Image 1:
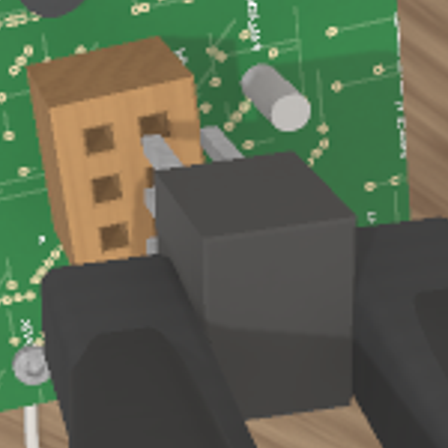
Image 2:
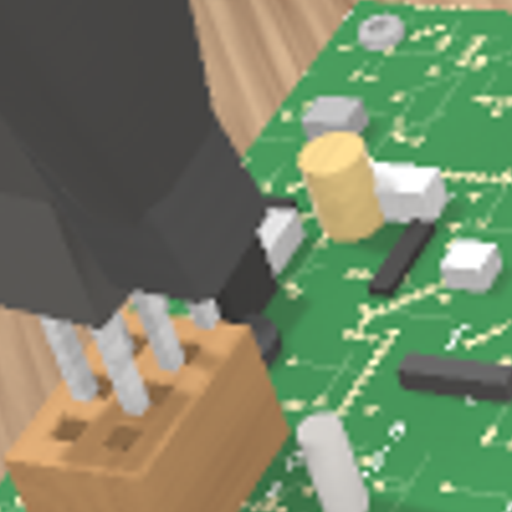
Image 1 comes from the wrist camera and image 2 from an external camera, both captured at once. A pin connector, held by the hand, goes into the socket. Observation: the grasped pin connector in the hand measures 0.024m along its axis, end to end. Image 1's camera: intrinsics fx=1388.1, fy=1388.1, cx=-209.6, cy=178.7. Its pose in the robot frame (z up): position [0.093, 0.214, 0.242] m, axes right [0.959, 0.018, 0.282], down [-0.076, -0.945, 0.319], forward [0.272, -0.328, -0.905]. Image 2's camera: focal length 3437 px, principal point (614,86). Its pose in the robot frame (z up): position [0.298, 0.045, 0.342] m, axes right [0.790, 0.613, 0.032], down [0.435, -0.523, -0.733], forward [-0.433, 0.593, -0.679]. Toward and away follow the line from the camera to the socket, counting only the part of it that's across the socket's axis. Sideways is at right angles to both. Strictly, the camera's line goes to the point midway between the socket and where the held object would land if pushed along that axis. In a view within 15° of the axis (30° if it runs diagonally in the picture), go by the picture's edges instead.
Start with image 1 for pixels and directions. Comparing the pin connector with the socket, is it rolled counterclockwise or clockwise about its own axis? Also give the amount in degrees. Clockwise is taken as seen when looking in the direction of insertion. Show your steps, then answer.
Across its tip, its midline runs from (144,196) to (217,185)
Matched to the socket, that would run from (144,199) to (217,182)
So it's rolled about 5° clockwise
Final answer: Clockwise, 5 degrees
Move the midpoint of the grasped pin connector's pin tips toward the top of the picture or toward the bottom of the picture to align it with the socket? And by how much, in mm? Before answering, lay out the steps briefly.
Tip at (181,190), socket at (135,184)
Gap along the axis ≈ 3.7 mm
Pushed straight in, it lands at (170,175)
Its miss has a component of 9.2 px toward the top of the picture
Scale that way ≈ 10.0 px/mm
Offset = 9.2 / 10.0 = 0.9 mm
Final answer: Down, 0.9 mm
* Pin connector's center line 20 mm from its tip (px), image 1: (259,297)
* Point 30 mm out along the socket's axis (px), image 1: (237,347)
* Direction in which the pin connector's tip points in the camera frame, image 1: [-0.04, -0.40, 0.91]
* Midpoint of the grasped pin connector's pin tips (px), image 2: (147,358)
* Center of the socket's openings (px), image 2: (126,388)
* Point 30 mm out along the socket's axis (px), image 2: (6,100)
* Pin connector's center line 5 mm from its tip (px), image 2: (129,312)
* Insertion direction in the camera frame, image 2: [0.22, 0.78, 0.58]
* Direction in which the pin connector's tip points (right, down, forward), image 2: [0.21, 0.77, 0.60]
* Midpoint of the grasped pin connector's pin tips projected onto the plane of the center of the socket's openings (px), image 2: (160,391)
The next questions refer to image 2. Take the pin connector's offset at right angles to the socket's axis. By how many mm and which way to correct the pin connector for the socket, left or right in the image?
2.5 mm left
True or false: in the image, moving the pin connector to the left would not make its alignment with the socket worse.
True
